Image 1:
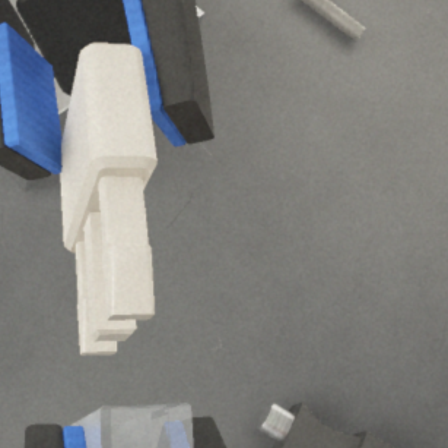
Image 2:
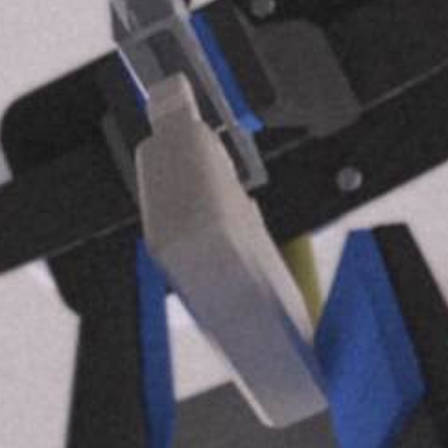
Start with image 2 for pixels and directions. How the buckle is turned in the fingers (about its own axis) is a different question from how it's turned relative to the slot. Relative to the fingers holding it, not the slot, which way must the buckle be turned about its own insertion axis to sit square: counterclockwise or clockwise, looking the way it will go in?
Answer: Clockwise
